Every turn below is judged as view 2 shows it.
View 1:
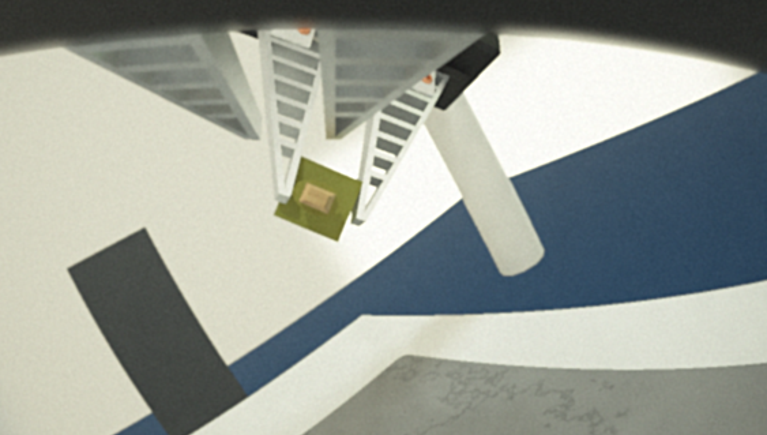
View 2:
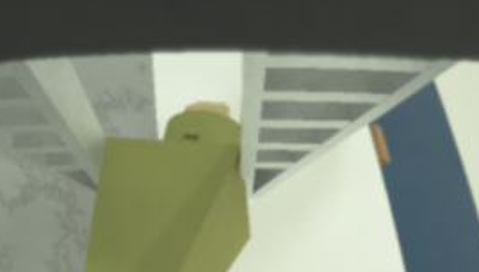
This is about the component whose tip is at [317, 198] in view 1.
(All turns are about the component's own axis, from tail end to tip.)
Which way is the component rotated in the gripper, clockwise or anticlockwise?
anticlockwise
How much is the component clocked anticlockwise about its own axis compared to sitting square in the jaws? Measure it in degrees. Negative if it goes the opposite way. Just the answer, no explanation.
+5
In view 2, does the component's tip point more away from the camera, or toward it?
away
